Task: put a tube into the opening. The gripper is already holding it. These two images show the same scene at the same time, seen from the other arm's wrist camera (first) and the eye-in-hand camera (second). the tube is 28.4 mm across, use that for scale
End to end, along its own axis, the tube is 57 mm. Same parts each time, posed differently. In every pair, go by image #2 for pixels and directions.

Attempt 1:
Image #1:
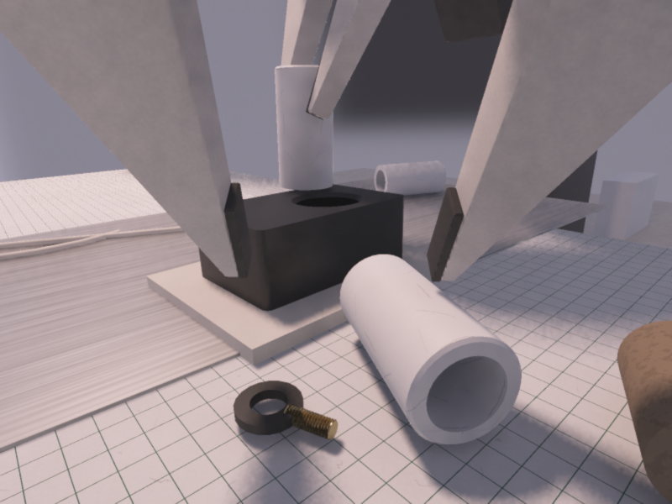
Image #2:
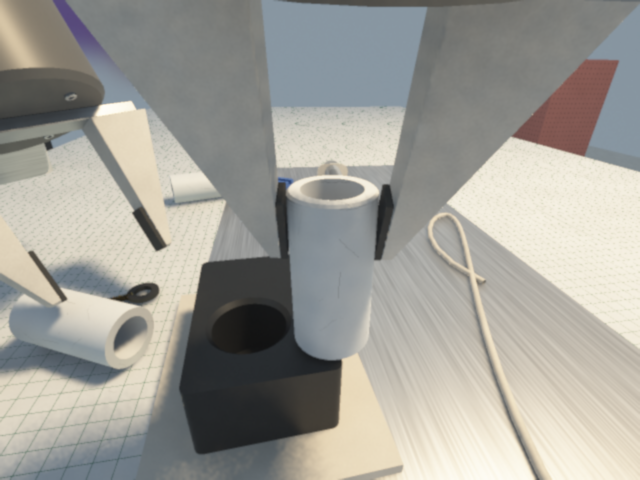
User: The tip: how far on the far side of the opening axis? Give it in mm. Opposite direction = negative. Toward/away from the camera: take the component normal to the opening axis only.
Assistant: -9.6
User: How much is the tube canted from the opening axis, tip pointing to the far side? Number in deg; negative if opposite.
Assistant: +1
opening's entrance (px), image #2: (249, 322)

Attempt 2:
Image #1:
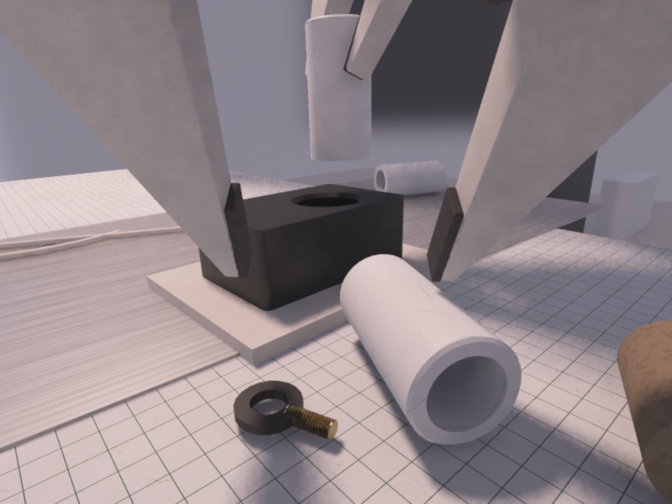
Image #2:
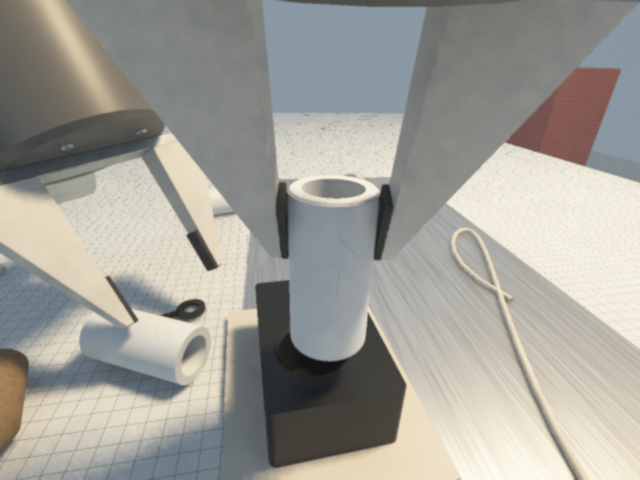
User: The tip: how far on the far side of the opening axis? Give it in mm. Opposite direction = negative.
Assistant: -11.3
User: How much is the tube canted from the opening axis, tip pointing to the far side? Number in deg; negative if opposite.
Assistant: 0
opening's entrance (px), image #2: (312, 344)

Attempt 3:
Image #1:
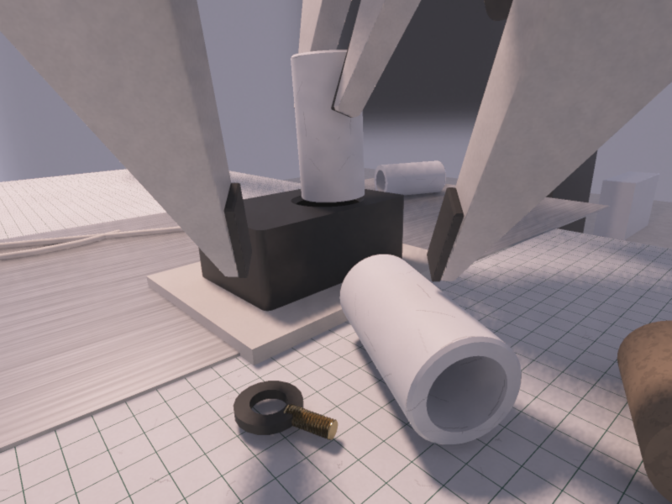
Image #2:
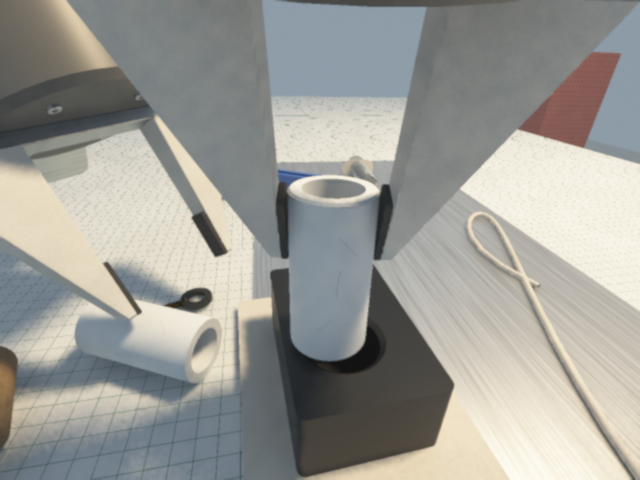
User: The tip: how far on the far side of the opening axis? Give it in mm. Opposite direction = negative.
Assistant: -0.5
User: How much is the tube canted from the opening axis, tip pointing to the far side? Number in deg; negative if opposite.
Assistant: -2
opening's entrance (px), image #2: (342, 338)

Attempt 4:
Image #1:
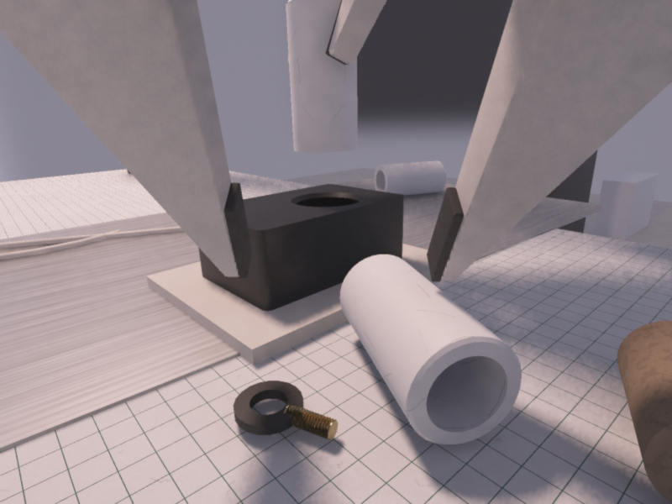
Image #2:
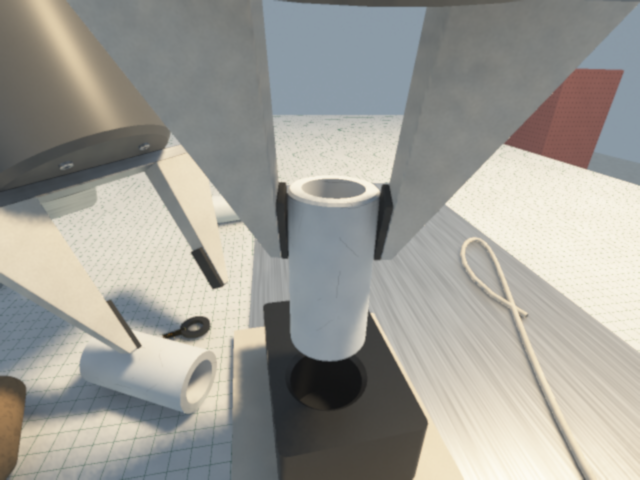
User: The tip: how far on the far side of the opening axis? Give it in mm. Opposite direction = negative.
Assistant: 0.0
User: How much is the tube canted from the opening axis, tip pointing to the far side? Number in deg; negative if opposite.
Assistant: 0
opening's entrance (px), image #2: (326, 374)
